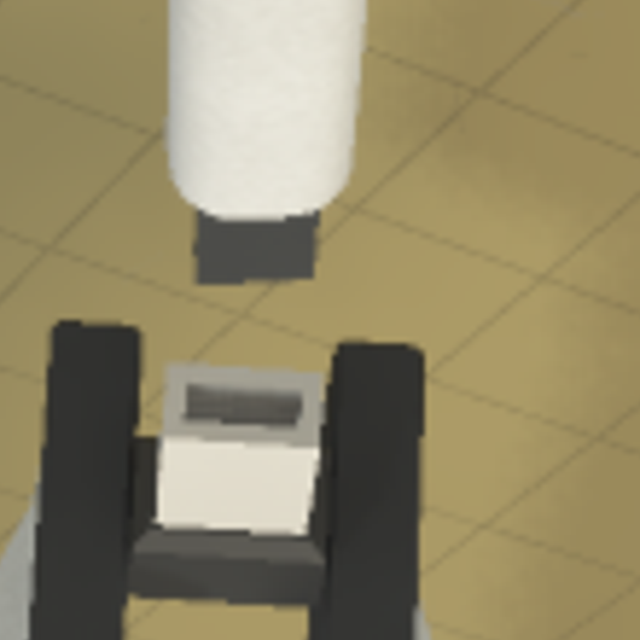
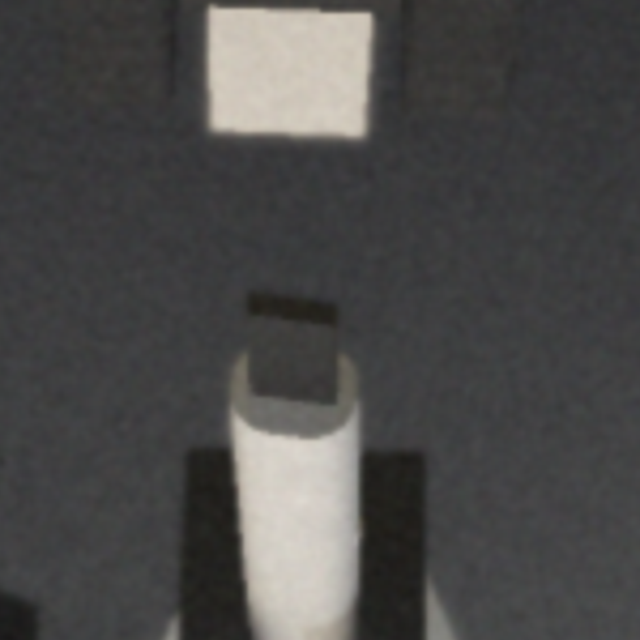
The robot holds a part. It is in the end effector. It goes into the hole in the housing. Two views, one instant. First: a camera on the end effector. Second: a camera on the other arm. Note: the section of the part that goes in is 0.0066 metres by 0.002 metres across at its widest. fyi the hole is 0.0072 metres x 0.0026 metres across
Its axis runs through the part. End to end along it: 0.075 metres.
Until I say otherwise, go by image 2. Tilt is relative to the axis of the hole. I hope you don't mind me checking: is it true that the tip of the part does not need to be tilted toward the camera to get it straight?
Yes
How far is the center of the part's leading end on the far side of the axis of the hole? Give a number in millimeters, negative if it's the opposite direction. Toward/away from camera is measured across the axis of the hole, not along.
-2.0
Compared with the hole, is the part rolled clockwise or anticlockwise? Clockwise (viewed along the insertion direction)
anticlockwise
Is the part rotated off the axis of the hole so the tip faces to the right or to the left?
left
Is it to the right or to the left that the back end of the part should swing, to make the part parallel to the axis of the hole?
left
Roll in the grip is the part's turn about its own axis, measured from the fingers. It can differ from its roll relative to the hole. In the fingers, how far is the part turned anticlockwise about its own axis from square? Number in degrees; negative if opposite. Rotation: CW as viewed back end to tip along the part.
7
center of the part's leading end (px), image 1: [253, 267]
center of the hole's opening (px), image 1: [243, 405]
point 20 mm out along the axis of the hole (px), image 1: [262, 258]
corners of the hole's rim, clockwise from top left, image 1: [186, 382], [302, 390], [300, 428], [184, 420]
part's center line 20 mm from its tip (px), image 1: [263, 76]
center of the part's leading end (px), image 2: [291, 308]
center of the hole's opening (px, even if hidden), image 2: [288, 99]
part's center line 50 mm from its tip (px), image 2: [302, 579]
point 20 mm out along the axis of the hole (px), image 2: [284, 264]
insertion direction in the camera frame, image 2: [0.06, -0.39, -0.92]
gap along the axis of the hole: 22.7 mm
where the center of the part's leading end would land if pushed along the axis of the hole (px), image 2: [296, 125]
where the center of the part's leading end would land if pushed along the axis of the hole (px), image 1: [232, 434]
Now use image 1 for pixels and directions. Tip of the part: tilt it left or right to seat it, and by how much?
Left by 2°
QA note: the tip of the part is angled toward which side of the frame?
Right
